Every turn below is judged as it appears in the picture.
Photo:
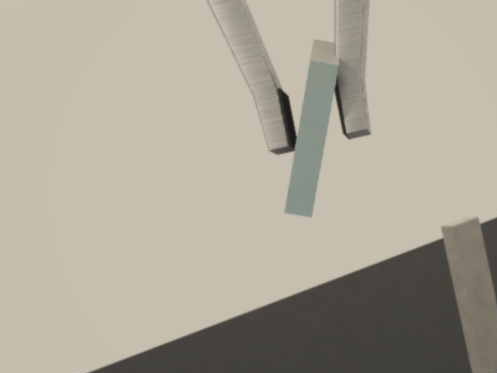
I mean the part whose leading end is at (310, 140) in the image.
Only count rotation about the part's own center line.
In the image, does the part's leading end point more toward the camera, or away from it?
Toward
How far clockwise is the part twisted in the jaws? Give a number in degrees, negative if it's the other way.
23
